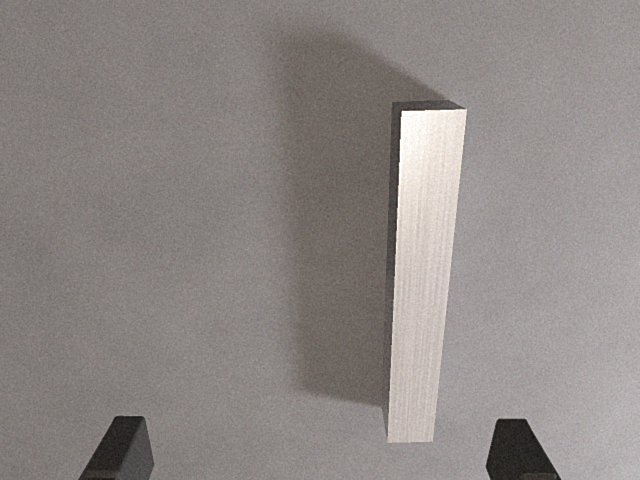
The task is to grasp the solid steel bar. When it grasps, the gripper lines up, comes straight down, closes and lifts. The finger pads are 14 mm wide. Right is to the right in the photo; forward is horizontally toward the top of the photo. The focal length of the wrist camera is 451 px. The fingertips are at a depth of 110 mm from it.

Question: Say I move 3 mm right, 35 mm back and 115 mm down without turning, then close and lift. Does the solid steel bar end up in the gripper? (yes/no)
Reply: no

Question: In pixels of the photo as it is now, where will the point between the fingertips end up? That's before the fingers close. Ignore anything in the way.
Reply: (325, 304)

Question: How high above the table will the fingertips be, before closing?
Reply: 8 mm

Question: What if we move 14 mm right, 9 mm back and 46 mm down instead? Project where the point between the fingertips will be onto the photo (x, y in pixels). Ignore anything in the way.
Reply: (359, 352)

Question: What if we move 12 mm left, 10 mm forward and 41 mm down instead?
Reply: (281, 313)

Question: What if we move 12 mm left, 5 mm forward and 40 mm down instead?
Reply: (284, 327)

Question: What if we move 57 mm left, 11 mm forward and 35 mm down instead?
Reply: (131, 320)

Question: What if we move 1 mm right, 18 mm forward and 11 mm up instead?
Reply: (327, 422)

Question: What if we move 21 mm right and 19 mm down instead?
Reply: (394, 387)

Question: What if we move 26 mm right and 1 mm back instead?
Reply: (425, 445)
